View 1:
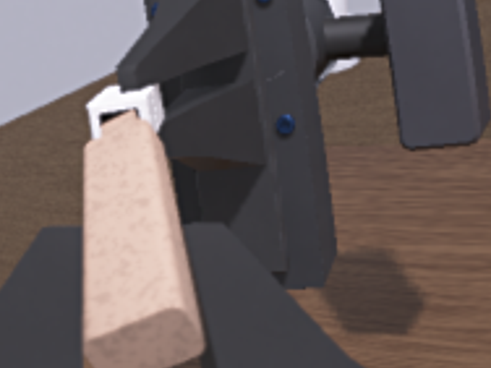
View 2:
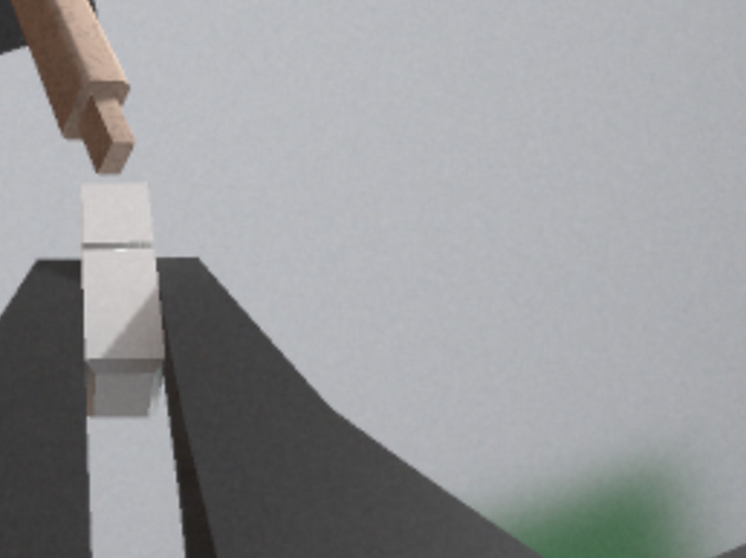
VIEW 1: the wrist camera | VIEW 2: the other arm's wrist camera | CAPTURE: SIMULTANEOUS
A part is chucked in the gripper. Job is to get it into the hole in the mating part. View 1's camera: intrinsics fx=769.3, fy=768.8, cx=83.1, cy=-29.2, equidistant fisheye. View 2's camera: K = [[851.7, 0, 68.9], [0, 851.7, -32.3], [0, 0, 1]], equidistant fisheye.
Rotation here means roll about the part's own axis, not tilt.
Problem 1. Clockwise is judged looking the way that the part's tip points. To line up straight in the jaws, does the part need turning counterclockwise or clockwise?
clockwise
